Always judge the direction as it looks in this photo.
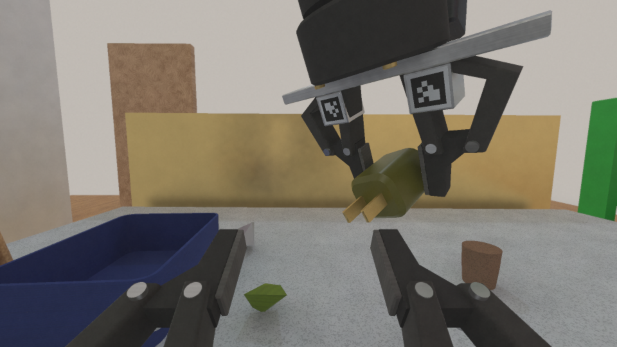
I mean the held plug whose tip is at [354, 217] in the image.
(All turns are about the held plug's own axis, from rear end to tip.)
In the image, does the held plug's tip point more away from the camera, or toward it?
toward
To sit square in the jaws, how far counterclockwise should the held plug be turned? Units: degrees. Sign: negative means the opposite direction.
-17
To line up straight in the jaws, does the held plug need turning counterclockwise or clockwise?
clockwise
